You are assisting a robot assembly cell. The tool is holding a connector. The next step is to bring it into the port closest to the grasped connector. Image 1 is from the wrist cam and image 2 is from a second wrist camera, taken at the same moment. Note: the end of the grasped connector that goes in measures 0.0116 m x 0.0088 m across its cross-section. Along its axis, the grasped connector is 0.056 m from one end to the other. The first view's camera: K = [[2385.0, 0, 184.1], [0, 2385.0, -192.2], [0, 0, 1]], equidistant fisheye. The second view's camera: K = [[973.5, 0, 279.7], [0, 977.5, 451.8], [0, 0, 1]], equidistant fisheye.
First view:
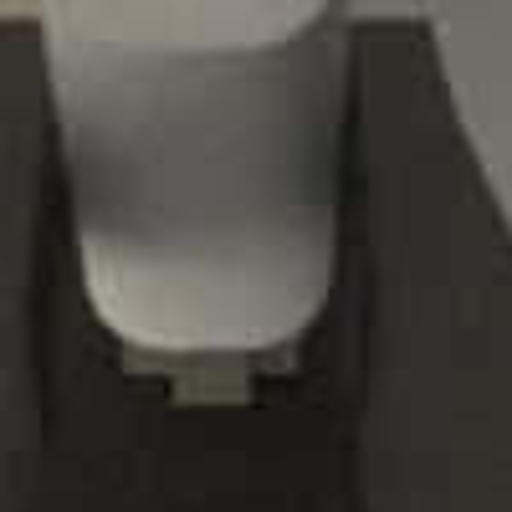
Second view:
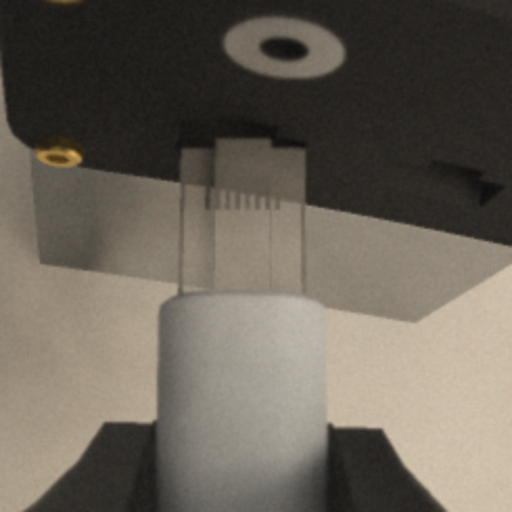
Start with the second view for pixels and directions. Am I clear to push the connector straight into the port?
No. Swing the connector's rear end 6° to the left, pivoting on its tip. Roll it 10° clockwise, as seen from its rear end. Move the connector 1 mm to the left and 1 mm away from the viewer. Then guide it straight in.
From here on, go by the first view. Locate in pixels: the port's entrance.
[217, 325]
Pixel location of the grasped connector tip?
[211, 330]
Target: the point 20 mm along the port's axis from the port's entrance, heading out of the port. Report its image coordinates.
[249, 218]
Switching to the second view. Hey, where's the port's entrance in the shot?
[239, 145]
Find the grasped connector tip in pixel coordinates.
[243, 160]
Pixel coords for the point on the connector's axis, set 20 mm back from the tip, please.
[241, 360]
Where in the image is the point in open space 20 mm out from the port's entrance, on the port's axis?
[214, 339]
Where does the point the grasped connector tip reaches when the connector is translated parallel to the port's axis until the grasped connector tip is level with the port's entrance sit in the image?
[245, 141]
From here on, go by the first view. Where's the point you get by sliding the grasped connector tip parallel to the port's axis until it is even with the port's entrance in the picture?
[209, 339]
